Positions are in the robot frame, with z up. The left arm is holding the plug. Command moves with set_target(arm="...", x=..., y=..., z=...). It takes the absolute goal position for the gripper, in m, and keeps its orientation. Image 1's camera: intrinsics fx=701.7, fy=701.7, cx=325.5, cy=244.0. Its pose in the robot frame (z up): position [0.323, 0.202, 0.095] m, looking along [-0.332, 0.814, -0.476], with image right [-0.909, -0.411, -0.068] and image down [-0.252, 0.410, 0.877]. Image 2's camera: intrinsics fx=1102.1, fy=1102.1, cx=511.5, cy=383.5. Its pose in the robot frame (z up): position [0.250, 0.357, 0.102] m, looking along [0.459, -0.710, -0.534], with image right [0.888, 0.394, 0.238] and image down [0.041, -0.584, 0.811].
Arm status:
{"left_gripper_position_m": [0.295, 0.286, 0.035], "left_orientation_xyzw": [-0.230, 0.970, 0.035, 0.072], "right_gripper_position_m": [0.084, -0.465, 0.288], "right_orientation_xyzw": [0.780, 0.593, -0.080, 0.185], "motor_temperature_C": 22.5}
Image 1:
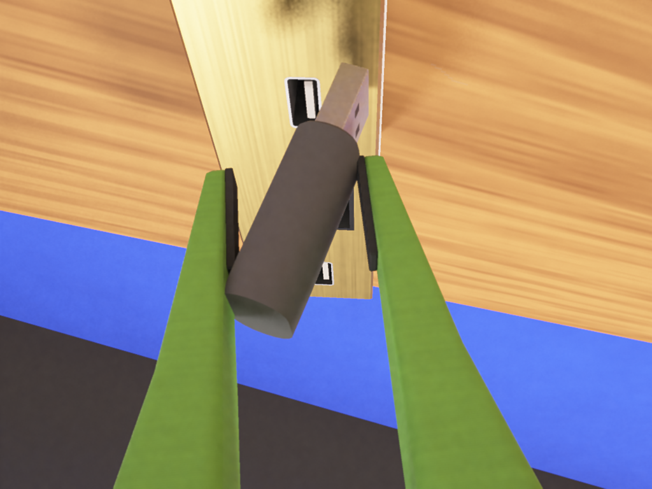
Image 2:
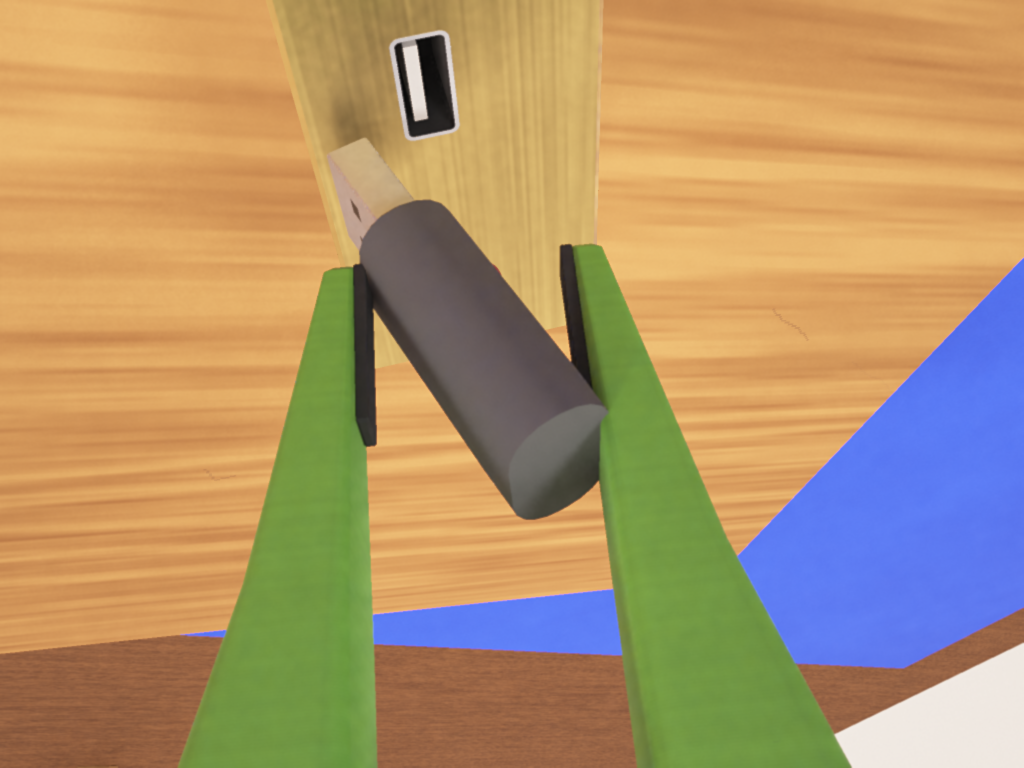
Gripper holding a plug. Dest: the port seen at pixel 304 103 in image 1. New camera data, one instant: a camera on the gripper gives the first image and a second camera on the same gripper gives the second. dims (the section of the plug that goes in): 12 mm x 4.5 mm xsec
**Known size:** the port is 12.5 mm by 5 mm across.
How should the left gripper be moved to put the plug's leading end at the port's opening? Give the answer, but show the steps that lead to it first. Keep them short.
Now at [0.295, 0.286, 0.035]
Move by [0.004, 0.011, -0.004]
x: 0.295 + 0.004 = 0.299
y: 0.286 + 0.011 = 0.297
z: 0.035 - 0.004 = 0.031
Answer: set_target(arm="left", x=0.299, y=0.297, z=0.031)
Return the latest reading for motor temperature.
22.5 C
